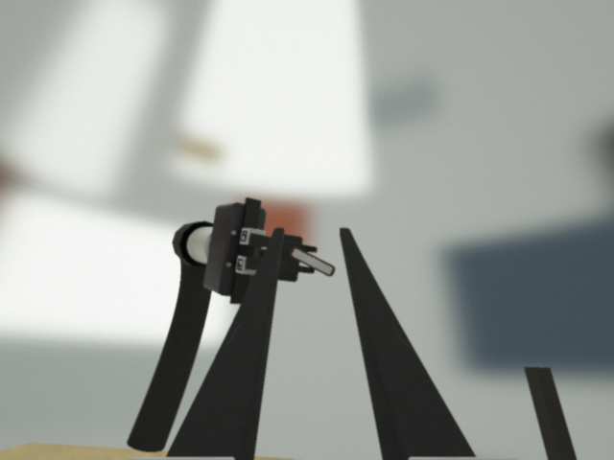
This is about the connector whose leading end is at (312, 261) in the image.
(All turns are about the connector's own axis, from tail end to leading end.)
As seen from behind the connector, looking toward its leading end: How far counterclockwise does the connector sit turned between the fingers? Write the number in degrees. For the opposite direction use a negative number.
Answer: 19

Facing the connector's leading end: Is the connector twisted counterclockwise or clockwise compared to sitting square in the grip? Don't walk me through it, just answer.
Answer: clockwise

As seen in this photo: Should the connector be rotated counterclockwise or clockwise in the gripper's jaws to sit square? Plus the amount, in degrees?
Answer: counterclockwise, 19°

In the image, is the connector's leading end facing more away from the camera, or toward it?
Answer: toward
